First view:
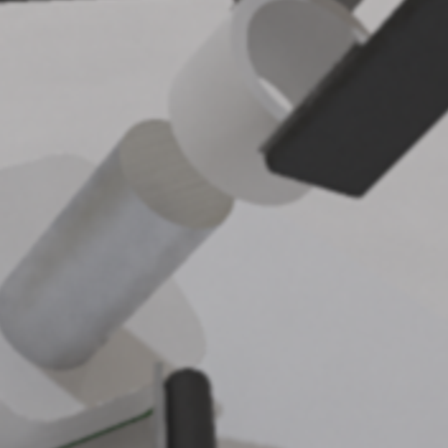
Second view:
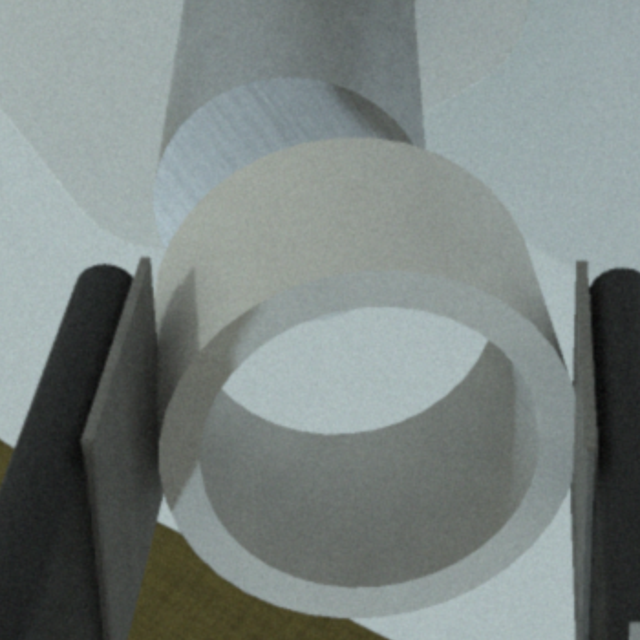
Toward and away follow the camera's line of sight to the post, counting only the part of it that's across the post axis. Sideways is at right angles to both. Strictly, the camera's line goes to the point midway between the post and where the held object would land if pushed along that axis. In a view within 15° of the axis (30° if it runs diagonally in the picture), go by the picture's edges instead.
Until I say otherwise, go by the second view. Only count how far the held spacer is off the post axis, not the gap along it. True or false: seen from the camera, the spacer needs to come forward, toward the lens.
False
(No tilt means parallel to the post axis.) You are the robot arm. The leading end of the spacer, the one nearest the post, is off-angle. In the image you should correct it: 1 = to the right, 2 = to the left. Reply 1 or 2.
1
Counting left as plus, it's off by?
-5 mm
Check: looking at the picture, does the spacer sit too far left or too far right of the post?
Too far right
